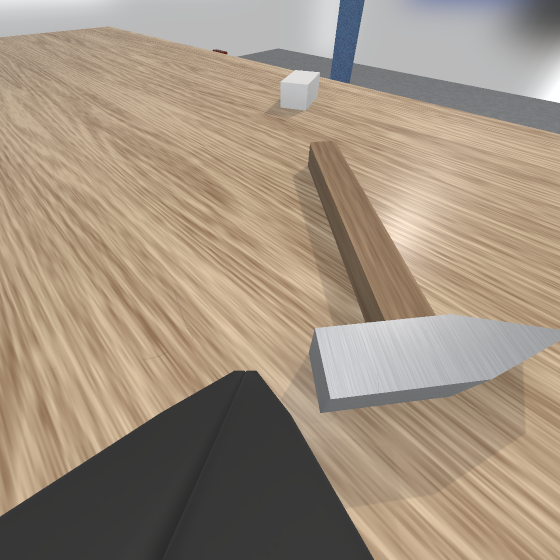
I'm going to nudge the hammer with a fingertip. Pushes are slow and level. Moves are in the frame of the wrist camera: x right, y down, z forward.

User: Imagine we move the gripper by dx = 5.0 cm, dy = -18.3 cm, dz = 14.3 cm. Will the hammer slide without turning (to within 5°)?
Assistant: Yes

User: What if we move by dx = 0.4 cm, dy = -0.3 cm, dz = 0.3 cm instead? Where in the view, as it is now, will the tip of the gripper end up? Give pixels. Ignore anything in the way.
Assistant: (255, 370)

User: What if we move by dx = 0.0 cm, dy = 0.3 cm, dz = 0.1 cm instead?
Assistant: (246, 384)
